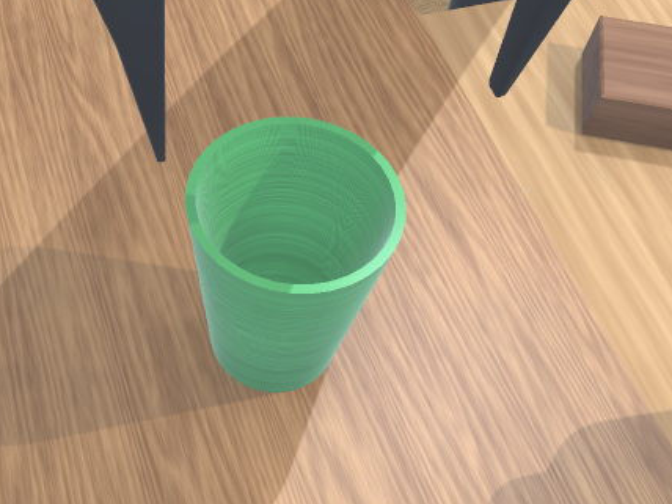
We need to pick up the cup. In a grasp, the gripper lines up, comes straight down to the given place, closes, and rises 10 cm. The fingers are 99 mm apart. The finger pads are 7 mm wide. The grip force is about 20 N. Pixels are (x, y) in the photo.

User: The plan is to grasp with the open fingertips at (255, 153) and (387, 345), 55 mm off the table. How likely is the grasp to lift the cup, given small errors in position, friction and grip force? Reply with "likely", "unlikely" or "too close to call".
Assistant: too close to call
